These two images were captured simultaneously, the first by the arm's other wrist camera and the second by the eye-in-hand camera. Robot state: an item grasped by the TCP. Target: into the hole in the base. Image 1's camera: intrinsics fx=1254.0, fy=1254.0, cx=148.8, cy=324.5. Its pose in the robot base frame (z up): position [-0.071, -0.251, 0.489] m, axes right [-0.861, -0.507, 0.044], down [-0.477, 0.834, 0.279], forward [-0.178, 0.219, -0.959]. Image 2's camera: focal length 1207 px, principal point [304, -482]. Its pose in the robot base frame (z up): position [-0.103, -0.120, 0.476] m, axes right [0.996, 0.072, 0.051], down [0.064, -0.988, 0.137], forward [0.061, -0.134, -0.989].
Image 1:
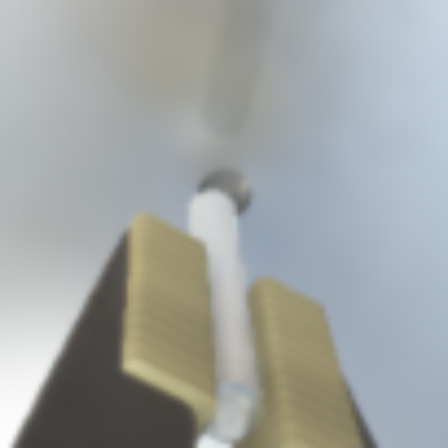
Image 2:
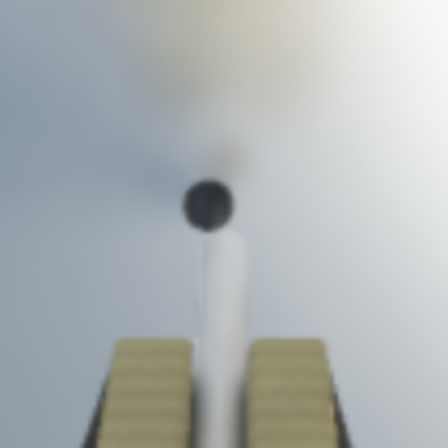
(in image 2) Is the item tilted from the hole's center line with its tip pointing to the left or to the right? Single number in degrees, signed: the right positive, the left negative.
0
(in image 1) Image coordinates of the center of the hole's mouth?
[224, 195]
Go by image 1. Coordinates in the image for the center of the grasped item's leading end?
[211, 212]
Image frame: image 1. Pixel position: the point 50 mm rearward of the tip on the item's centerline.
[227, 398]
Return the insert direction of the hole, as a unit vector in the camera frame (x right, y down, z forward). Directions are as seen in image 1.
[0.02, -0.41, 0.91]
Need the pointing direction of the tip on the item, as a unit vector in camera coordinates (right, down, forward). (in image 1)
[0.02, -0.41, 0.91]
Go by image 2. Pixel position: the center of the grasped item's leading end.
[224, 250]
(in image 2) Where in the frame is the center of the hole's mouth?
[208, 205]
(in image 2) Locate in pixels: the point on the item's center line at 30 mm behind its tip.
[218, 426]
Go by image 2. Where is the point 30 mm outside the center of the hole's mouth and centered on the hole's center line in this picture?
[199, 357]
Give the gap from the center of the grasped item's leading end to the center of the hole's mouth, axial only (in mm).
10.2 mm
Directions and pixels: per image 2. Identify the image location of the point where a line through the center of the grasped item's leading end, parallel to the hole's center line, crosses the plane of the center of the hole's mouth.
[225, 205]
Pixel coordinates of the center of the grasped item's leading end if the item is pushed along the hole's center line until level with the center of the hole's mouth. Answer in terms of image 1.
[209, 187]
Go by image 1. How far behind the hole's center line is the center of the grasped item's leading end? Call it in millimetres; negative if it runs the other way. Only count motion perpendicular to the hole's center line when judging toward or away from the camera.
-1.3
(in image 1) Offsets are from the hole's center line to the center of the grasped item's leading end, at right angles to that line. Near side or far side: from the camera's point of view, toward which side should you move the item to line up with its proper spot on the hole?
Far side
